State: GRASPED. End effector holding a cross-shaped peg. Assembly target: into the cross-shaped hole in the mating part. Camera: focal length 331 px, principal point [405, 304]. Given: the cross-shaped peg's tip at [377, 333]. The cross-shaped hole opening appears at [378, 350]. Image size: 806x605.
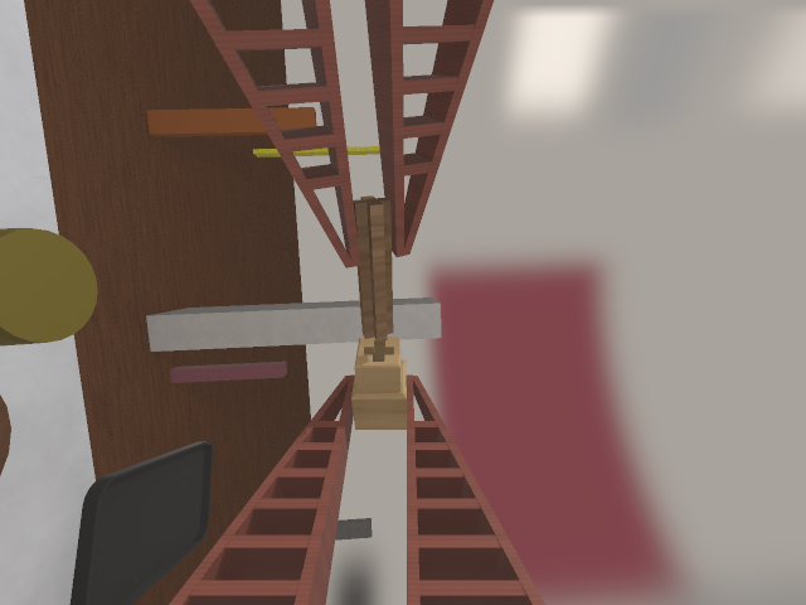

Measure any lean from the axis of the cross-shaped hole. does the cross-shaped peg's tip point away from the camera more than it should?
no

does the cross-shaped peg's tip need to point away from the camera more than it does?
yes

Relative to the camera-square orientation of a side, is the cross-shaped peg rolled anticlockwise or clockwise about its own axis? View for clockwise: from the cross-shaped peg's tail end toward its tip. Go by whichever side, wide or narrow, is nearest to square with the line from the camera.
anticlockwise

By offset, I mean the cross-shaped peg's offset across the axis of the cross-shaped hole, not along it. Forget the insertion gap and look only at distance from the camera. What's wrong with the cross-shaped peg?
Too far from the camera.

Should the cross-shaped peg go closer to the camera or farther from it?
Closer

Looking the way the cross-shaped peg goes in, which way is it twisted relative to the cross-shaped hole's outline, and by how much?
Counterclockwise, 20°

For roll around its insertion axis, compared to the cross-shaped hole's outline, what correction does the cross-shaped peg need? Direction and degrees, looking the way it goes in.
Clockwise 20°

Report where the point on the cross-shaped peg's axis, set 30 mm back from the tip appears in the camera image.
[372, 214]

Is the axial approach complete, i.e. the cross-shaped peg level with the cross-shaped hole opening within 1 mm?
no

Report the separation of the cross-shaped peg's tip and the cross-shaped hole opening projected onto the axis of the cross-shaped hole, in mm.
4.6 mm

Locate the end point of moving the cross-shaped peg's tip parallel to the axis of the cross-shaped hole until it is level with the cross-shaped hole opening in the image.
[378, 346]
